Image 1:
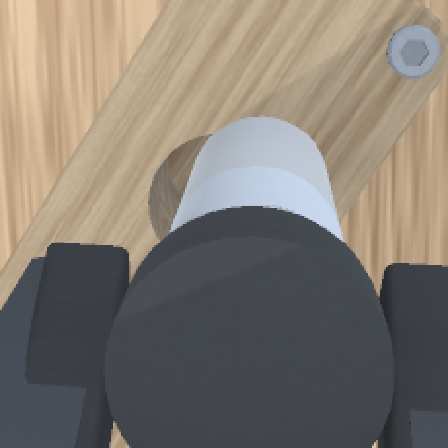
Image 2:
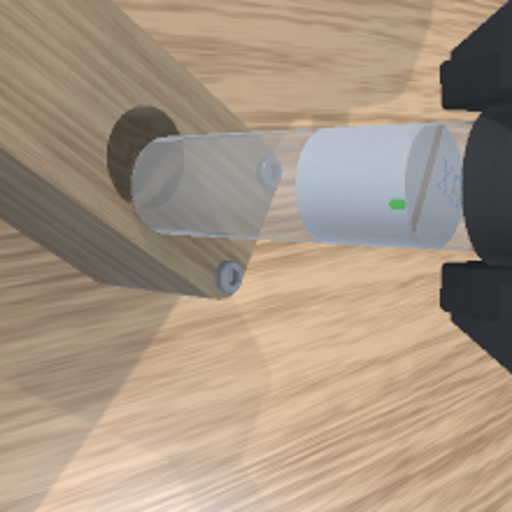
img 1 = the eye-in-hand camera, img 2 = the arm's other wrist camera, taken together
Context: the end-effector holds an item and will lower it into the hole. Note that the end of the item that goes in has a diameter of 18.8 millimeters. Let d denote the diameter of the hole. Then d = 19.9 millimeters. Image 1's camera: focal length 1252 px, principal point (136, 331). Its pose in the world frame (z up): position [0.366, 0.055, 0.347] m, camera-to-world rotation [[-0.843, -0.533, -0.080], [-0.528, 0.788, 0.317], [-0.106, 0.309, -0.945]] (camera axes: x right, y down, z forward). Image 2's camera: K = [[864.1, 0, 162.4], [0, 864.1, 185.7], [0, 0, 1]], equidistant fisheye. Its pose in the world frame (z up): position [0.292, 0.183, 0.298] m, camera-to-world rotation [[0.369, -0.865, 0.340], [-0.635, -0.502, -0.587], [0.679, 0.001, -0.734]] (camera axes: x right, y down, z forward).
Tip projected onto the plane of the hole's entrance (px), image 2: (160, 185)
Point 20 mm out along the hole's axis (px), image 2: (223, 154)
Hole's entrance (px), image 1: (218, 204)
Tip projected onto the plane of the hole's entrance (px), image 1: (259, 182)
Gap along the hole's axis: 1.1 mm
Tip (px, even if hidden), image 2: (164, 185)
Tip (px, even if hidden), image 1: (259, 183)
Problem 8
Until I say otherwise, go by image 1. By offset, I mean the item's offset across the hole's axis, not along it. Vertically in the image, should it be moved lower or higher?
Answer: Lower
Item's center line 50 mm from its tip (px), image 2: (386, 185)
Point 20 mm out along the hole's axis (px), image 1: (211, 239)
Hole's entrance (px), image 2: (146, 157)
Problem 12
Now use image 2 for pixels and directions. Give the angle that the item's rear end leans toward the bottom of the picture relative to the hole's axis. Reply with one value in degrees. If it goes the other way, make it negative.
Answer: 0
